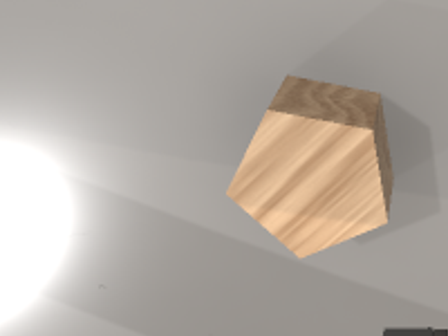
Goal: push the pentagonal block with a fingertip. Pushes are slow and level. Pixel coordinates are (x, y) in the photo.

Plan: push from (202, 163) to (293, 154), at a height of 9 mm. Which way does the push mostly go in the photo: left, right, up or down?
right

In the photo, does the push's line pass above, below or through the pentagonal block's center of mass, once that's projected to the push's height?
Through it

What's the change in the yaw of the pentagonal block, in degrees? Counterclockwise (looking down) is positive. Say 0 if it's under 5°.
0
